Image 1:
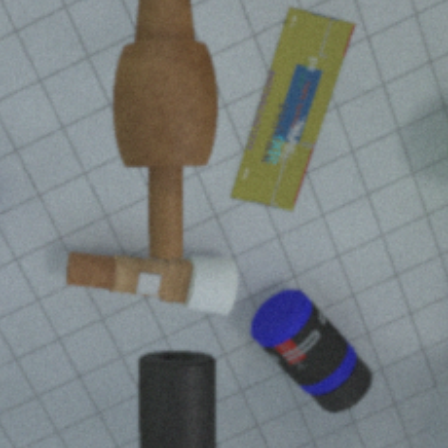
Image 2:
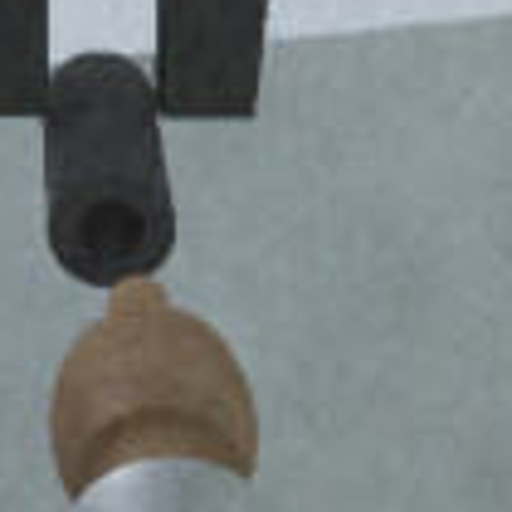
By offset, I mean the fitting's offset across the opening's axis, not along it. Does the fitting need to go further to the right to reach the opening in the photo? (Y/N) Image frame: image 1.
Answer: Y

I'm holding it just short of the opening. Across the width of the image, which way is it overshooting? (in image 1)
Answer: To the left.
